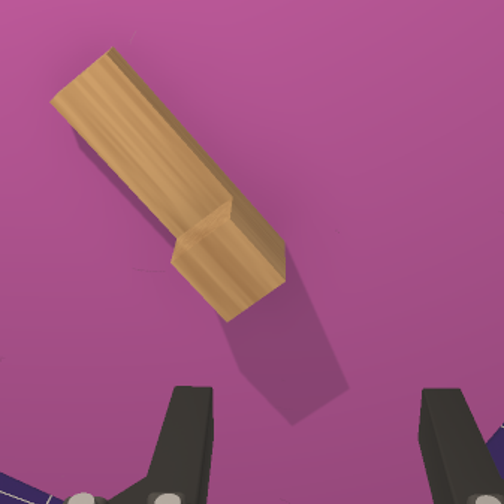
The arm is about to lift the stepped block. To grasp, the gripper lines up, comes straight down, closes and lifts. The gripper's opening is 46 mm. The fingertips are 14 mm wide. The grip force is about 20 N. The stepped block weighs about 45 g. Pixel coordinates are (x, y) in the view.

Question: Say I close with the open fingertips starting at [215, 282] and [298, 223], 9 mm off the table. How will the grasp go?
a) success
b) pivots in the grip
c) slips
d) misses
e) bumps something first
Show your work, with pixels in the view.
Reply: Way in: clear.
The fingers overlap it by 28 mm from their tips.
Width at the pads: 31 mm
Once gripped, the pads press on it head-on.
Weight: about 45 g
Center of mass: [192, 203], 38 mm horizontally from the middle of where it's gripped
The pads can hold that.
Answer: a
